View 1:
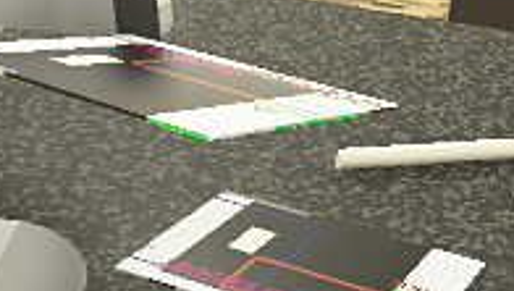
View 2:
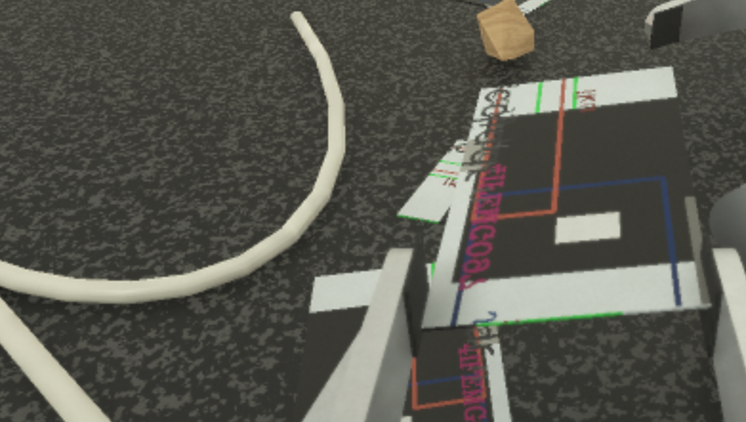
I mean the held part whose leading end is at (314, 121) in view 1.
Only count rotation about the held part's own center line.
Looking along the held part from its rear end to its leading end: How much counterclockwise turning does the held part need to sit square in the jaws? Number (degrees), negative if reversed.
-9.2

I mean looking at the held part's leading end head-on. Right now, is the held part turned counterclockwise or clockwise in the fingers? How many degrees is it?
9.2 degrees clockwise
